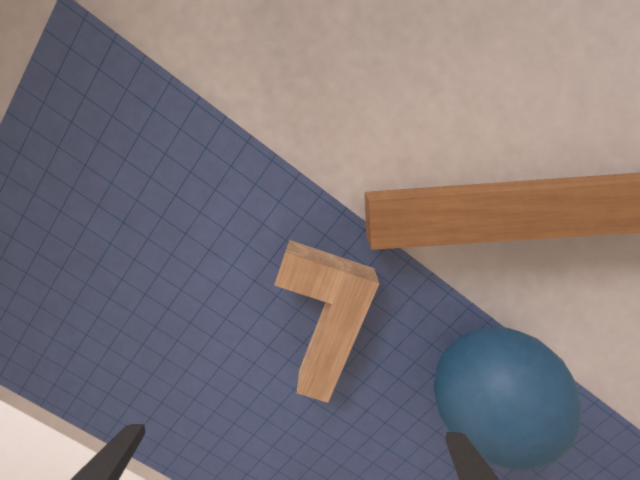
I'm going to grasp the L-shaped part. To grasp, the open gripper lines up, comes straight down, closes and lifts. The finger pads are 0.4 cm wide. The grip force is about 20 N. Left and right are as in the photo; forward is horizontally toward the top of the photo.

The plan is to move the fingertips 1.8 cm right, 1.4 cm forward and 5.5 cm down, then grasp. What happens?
The fingers miss it, and close on air.
